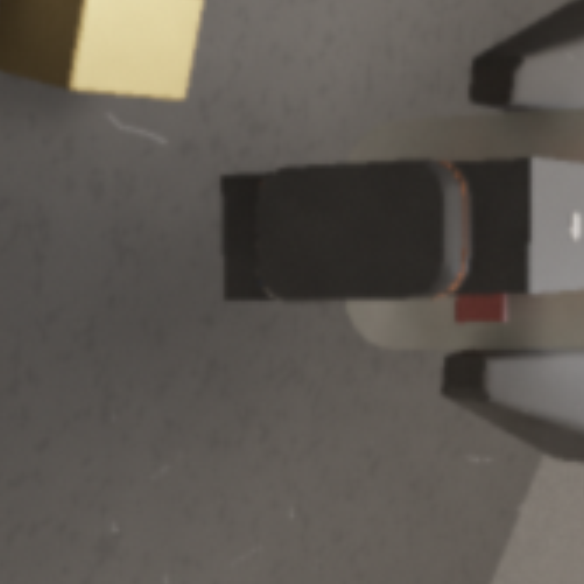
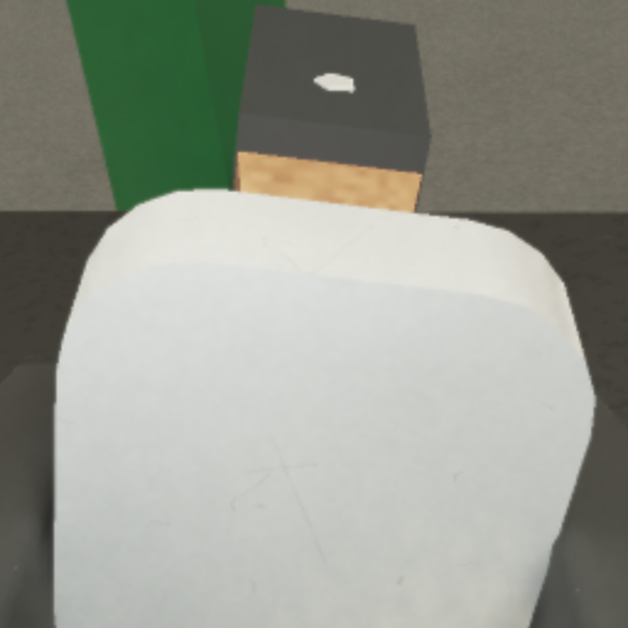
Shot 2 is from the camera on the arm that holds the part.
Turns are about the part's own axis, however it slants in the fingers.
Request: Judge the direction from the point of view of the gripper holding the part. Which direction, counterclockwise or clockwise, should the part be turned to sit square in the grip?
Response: counterclockwise

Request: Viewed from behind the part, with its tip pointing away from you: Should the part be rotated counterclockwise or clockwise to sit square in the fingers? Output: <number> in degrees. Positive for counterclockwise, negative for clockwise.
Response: 5

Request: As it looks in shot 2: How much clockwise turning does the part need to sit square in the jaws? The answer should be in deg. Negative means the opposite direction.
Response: -5
